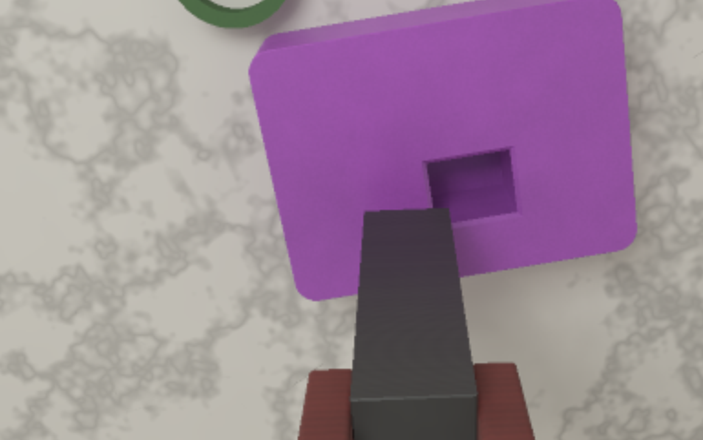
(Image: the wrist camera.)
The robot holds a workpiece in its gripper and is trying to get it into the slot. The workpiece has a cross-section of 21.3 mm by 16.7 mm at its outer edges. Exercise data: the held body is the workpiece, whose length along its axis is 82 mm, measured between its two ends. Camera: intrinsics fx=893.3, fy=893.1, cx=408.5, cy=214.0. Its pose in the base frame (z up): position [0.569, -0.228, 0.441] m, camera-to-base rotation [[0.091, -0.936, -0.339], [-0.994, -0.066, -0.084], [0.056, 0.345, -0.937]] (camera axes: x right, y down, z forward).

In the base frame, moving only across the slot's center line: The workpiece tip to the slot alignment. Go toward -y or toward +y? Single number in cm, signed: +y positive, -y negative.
-1.72
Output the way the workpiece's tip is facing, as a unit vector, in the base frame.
[0.05, -0.03, -1.00]
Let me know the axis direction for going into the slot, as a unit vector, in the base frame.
[0.00, 0.00, -1.00]
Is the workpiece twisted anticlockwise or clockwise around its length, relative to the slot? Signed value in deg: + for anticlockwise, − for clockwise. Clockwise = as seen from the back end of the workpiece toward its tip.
-7
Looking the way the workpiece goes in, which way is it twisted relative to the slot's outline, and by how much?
Clockwise, 7°
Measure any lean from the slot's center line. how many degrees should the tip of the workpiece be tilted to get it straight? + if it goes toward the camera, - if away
-2°
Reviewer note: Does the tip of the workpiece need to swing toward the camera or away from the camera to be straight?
The tip needs to swing 2° away from the camera.
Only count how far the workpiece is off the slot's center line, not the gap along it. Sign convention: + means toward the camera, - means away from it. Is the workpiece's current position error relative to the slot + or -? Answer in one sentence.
The error is -.
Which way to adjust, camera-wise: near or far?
Near.
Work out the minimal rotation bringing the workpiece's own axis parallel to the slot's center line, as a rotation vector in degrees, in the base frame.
[2, 3, 0]
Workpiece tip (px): (407, 239)
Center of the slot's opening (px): (472, 189)
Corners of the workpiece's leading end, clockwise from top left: (364, 210), (448, 207), (450, 266), (367, 270)
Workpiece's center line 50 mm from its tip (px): (411, 341)
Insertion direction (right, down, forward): [-0.06, -0.34, 0.94]
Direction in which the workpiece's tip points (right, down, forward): [-0.02, -0.39, 0.92]
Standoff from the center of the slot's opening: 1.31 cm
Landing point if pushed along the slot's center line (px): (405, 221)
